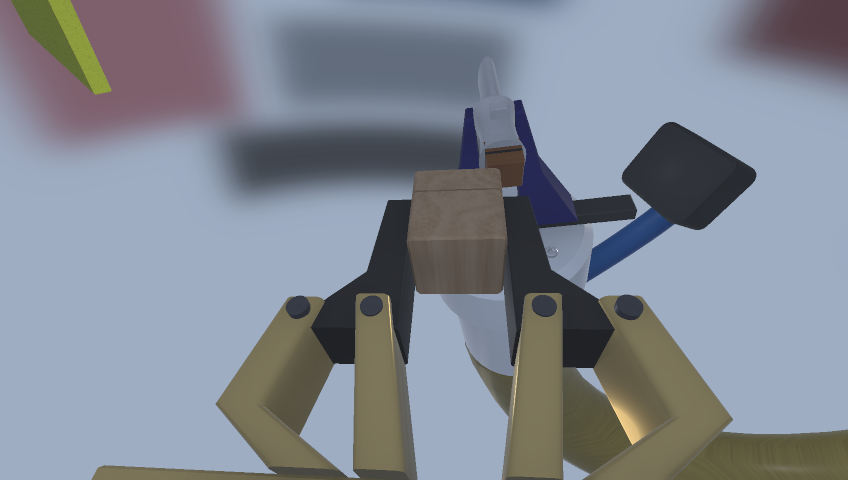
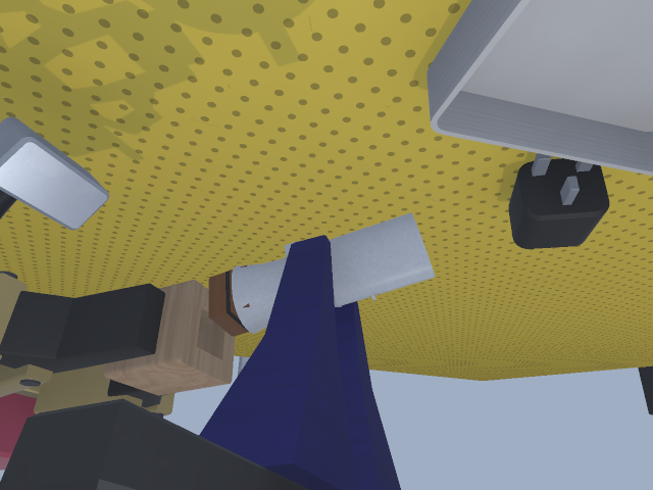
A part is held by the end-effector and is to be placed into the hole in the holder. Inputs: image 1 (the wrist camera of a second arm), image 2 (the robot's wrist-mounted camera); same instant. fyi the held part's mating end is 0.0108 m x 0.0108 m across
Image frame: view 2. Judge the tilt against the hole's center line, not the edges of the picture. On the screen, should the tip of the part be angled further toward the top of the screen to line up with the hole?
Yes

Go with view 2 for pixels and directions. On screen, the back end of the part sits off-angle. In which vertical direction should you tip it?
Down

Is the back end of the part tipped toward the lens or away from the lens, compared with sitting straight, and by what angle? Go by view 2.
Away from the lens, 7°

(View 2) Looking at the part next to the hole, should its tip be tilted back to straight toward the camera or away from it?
Its tip should be tilted back away from the camera.

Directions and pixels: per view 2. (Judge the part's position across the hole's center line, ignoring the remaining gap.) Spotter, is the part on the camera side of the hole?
Yes

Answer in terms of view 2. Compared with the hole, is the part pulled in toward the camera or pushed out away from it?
Pulled in

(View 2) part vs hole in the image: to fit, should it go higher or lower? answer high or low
low

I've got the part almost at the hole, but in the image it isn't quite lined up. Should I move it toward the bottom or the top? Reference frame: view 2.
bottom

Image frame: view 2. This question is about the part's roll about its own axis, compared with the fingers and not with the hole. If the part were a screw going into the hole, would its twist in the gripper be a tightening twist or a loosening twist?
It would be a loosening twist of 5 degrees.
